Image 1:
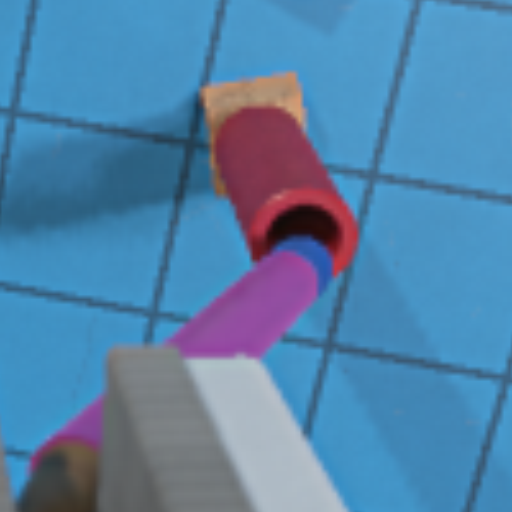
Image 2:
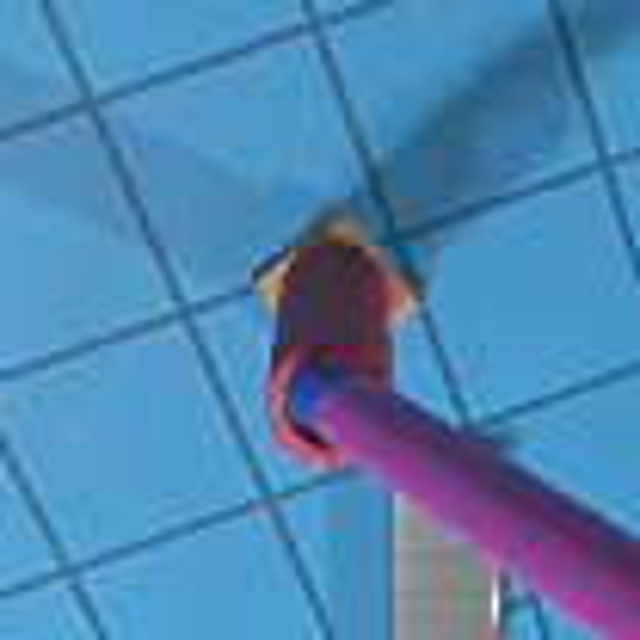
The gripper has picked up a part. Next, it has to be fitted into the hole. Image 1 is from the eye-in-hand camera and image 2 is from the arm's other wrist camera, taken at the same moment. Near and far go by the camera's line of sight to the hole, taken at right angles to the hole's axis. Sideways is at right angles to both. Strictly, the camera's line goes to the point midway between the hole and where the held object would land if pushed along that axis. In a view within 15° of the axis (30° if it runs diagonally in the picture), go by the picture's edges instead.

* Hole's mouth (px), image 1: [303, 240]
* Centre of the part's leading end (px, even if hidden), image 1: [302, 267]
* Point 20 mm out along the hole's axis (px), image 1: [325, 287]
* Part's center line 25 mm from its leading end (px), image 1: [264, 303]
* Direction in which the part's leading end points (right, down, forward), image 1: [0.45, -0.21, 0.87]
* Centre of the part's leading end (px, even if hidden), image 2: [318, 388]
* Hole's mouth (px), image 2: [331, 406]
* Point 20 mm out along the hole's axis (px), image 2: [329, 464]
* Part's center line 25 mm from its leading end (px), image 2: [400, 442]
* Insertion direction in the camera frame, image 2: [-0.14, -0.39, 0.91]
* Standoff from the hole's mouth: 2 mm
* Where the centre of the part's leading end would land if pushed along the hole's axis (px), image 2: [318, 382]
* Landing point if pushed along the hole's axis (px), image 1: [299, 261]
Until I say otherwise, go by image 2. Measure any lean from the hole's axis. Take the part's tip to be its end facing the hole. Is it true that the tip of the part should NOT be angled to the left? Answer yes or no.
yes
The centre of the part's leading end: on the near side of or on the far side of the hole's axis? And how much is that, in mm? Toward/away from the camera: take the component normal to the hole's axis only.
3 mm to the near side
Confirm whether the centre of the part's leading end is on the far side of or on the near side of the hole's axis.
Near side
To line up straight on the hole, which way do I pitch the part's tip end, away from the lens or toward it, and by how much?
Toward the lens, 4.9°
